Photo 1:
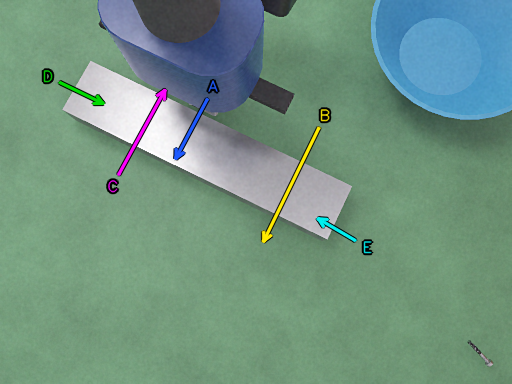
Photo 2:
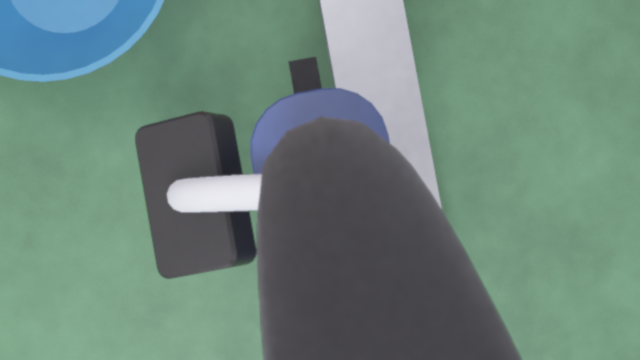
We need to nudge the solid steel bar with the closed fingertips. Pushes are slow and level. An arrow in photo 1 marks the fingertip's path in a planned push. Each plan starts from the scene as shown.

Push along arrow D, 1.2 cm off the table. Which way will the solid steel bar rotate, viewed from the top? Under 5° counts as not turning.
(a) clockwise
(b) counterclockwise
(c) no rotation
c

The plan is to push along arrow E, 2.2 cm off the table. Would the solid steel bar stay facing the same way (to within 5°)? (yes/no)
yes
